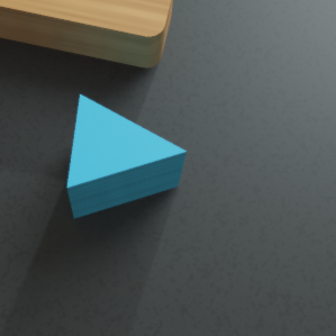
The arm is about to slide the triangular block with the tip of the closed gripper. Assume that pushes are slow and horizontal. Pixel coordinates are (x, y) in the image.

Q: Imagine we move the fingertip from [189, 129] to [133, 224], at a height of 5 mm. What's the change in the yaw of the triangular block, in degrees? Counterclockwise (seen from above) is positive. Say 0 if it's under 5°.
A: -69
